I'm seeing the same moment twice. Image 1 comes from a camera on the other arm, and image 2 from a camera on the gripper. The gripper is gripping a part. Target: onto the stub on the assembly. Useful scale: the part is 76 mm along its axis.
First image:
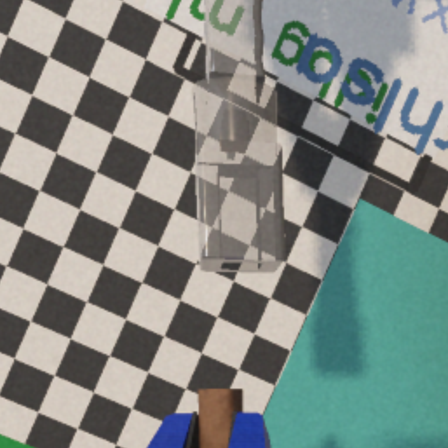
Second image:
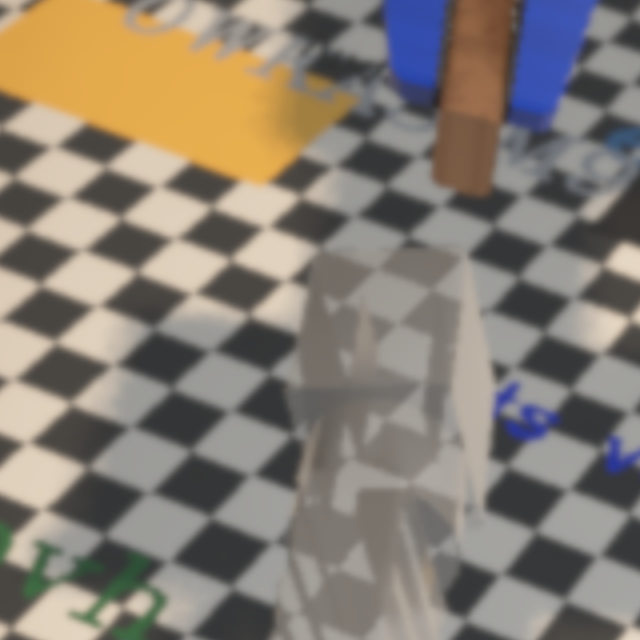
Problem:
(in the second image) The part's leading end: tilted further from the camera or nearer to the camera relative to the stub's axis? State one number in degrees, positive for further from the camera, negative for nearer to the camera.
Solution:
1.3
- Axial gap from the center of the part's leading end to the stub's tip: 19.4 mm
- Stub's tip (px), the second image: [465, 154]
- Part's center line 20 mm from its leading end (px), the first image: [236, 136]
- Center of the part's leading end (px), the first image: [240, 266]
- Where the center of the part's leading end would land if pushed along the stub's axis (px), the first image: [244, 389]

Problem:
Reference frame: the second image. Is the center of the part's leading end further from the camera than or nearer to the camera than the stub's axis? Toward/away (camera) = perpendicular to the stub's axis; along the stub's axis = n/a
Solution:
Further

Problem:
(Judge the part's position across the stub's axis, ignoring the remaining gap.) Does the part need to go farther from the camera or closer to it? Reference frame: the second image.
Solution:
Closer to the camera, by 3.7 mm.

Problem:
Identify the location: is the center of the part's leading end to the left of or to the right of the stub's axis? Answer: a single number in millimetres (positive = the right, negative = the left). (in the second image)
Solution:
-2.8
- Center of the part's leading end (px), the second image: [407, 323]

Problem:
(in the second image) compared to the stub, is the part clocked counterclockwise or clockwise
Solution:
counterclockwise
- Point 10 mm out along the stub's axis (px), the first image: [218, 324]
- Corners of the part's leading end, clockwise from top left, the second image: [311, 249], [465, 243], [497, 391], [354, 397]
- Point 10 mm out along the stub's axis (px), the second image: [456, 223]
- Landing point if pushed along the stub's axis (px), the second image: [428, 182]
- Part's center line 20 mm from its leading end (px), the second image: [383, 486]
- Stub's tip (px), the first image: [220, 389]

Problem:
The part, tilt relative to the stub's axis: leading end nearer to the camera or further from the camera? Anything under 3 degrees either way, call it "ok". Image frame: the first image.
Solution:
ok

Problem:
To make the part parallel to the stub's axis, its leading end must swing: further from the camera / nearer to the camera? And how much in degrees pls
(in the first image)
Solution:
1.2 degrees nearer
